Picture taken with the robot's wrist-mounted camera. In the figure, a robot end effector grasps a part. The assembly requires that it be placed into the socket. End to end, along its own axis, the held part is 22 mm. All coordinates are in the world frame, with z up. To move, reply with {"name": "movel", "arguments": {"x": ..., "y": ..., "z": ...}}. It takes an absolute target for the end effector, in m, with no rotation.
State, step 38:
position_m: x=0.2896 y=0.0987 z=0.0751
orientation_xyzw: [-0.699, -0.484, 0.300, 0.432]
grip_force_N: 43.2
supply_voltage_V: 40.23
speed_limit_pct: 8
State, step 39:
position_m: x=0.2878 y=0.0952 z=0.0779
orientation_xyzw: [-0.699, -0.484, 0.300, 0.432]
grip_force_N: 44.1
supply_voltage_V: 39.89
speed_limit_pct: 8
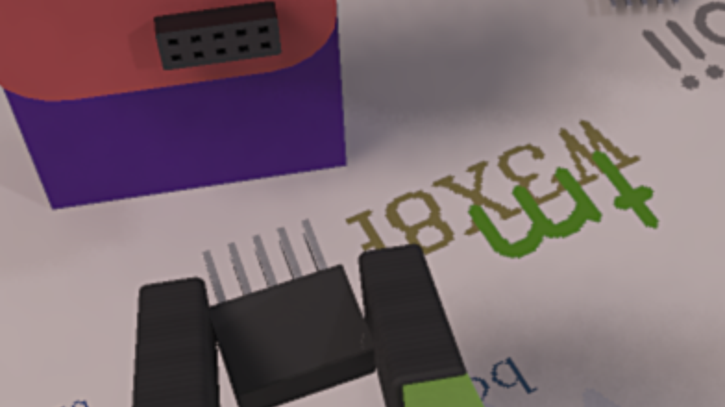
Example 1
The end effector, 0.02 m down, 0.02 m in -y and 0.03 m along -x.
{"name": "movel", "arguments": {"x": 0.2578, "y": 0.0752, "z": 0.0579}}
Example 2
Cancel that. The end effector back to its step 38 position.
{"name": "movel", "arguments": {"x": 0.2896, "y": 0.0987, "z": 0.0751}}
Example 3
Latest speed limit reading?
8%
